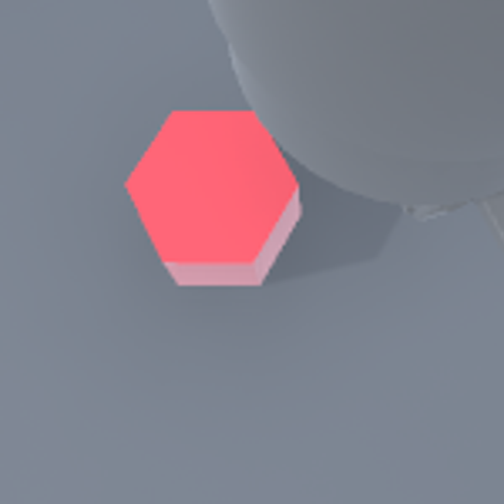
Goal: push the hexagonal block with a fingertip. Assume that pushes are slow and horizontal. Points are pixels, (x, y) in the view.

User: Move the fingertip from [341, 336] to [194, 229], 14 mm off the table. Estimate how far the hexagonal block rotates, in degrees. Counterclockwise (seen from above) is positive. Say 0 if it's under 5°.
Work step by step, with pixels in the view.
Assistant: In the view, it goes mostly left.
The center of mass is at [217, 200].
The push's line passes below the center of mass.
Pushing left, below the center of mass, turns it clockwise.
Answer: -42
